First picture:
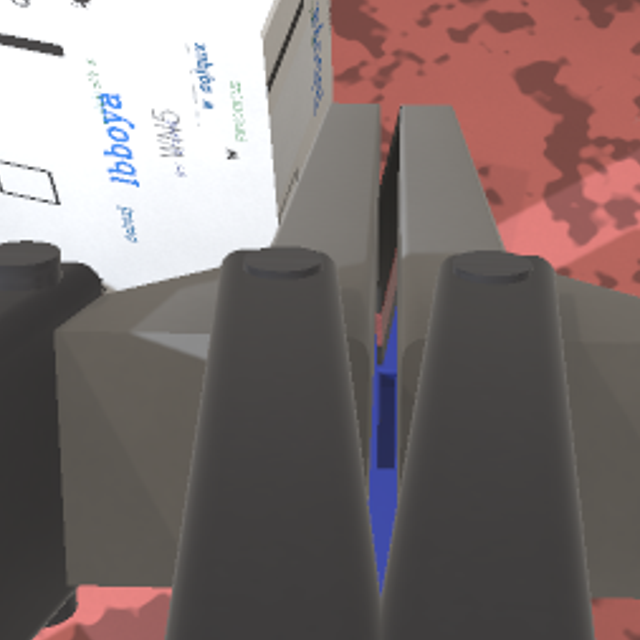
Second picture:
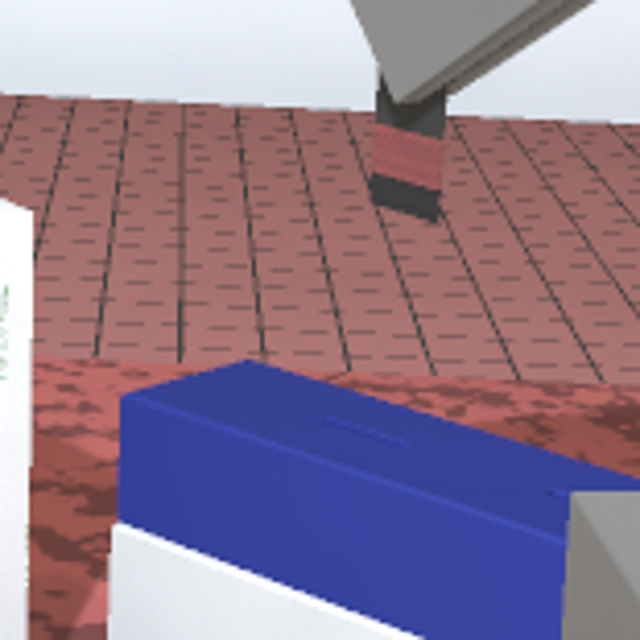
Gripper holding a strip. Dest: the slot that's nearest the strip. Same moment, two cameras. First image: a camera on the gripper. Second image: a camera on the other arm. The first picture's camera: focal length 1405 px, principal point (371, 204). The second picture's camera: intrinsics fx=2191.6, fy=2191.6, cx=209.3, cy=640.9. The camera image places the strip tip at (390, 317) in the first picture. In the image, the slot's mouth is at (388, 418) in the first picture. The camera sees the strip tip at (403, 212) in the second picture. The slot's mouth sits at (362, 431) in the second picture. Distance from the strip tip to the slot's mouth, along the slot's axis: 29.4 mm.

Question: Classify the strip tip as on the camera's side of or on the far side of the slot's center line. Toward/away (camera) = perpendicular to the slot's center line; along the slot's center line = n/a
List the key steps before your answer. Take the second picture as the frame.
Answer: The second picture: lower end at (403, 212), slot at (362, 431)
The first picture: lower end at (390, 317), slot at (388, 418)
Let g be the gap along the axis, d the offset away from the second picture's camera, and s the offset to the right in the second picture
s ≈ 2.8 mm
In the second picture it looks 27.2 mm out along the axis: 0.95 g + 0.31 d = 27.2
In the first picture it looks 0.0 mm across the axis (right is positive): 0.8 d + 0.6 s = 0.0
Solving: g = 29.3 mm, d = -2.1 mm
Final answer: camera's side
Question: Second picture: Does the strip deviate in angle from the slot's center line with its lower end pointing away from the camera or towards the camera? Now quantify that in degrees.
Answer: 1° away
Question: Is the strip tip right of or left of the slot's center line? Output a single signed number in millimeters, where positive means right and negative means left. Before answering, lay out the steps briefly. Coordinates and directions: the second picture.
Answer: Lower end at (403, 212), slot at (362, 431)
Gap along the axis ≈ 29.4 mm
Pushed straight in, it lands at (383, 438)
Its miss has a component of 21.9 px right
Scale that way ≈ 7.74 px/mm
Offset = 21.9 / 7.74 = 2.8 mm
Final answer: 2.8
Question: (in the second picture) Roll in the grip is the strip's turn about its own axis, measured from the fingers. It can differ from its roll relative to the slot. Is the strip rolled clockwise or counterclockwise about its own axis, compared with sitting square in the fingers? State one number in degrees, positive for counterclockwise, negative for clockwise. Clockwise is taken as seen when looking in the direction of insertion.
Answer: -10
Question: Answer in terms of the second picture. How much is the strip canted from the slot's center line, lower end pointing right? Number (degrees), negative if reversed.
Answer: 1
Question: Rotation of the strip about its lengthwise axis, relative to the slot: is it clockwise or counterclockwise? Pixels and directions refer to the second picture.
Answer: clockwise
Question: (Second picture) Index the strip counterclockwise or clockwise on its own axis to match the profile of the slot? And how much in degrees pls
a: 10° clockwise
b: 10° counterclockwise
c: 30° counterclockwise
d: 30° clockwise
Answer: b
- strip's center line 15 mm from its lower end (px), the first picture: (390, 236)
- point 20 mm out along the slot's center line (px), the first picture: (390, 335)
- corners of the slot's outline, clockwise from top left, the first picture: (381, 371), (396, 372), (395, 467), (378, 466)
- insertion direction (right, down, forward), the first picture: [0.00, 0.60, 0.80]
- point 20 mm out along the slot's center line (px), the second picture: (374, 281)
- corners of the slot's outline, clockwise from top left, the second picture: (317, 420), (327, 417), (408, 443), (398, 446)
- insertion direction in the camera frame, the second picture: [-0.05, 0.91, 0.41]
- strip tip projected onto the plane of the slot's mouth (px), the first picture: (387, 443)
